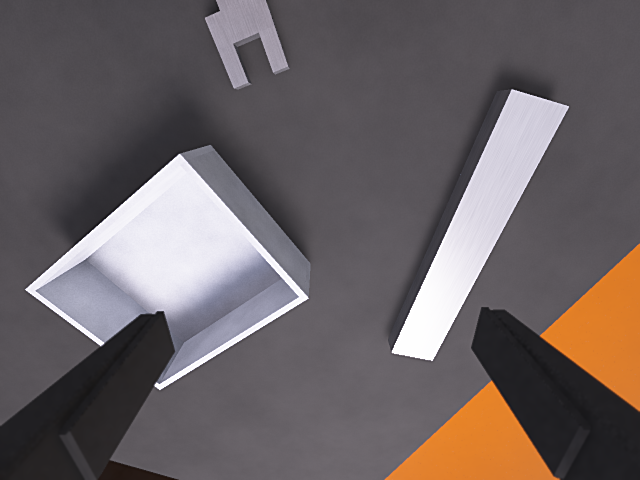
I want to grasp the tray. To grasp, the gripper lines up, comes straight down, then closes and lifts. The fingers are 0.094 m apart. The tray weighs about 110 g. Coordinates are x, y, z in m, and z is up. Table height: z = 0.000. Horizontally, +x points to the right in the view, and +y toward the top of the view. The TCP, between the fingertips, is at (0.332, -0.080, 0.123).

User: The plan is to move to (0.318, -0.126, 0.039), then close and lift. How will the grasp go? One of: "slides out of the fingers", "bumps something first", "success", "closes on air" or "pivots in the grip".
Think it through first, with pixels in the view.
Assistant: Open fingertips: (225, 296) and (372, 294)
Their height above the table: 0.039 m
Way in: clear.
The fingers overlap it by 0.006 m from their tips.
Width at the pads: 0.017 m
Once gripped, the pads press on it about 20° from head-on.
Weight: about 110 g
Center of mass: (187, 270), 0.078 m horizontally from the middle of where it's gripped
The pads can hold that.
Answer: success
